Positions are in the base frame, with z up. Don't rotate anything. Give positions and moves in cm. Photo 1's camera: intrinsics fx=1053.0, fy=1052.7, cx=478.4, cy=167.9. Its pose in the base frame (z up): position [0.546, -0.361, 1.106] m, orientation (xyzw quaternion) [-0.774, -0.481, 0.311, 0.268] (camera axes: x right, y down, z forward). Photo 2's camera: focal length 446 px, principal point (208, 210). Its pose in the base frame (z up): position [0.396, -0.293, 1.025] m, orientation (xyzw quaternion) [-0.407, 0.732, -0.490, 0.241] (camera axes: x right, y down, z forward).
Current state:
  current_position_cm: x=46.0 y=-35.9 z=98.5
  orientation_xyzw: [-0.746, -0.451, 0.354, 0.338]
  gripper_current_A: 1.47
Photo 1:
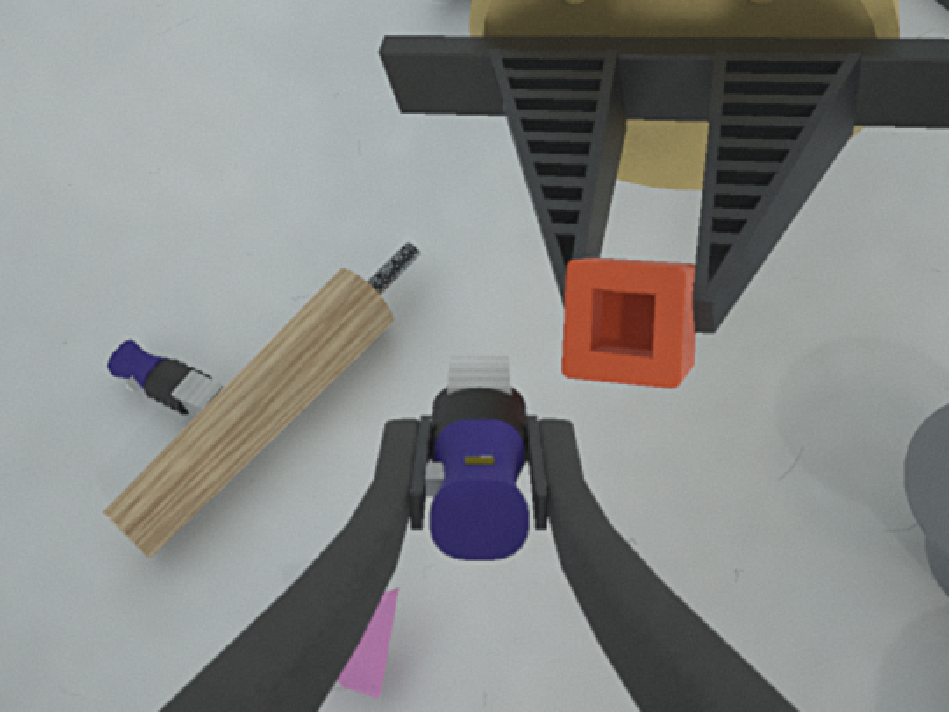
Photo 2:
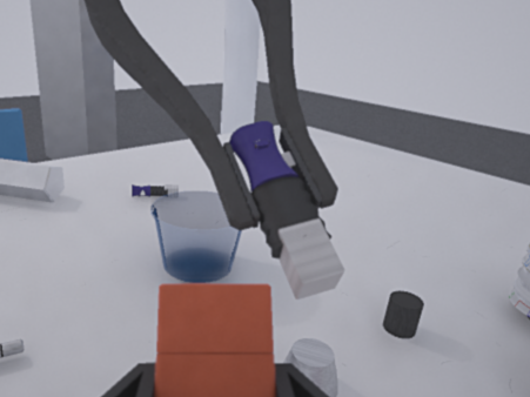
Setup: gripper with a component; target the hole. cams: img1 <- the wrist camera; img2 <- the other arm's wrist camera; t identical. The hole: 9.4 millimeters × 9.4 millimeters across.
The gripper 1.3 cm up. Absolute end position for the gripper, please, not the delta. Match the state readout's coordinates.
x=46.0 y=-35.9 z=99.8
